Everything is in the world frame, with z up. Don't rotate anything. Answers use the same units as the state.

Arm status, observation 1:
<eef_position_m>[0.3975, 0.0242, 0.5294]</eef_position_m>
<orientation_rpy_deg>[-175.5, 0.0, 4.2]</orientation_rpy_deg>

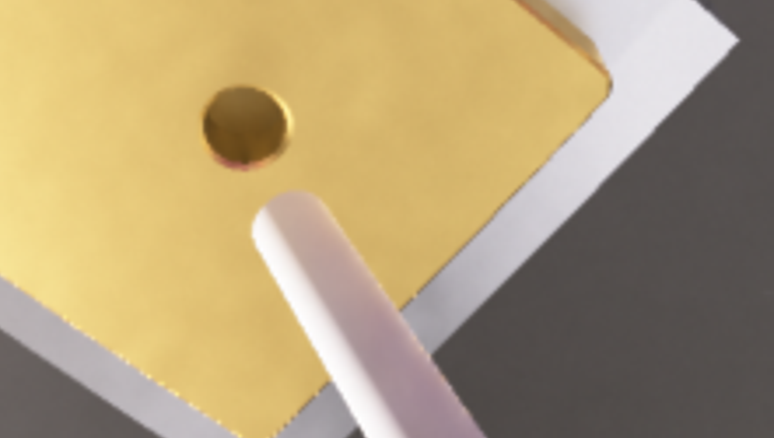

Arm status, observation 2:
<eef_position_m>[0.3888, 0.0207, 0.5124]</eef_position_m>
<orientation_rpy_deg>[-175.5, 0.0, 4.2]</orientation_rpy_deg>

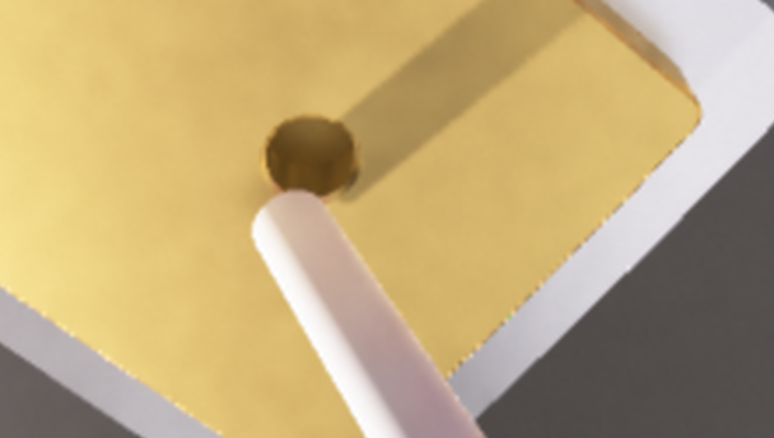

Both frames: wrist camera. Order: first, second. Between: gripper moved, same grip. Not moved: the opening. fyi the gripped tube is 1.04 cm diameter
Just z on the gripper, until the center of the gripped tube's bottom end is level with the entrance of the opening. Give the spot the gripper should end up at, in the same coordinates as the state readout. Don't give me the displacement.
[0.3888, 0.0207, 0.5079]

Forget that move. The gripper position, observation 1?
[0.3975, 0.0242, 0.5294]

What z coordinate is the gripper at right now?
0.5124

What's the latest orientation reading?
[-175.5, 0.0, 4.2]
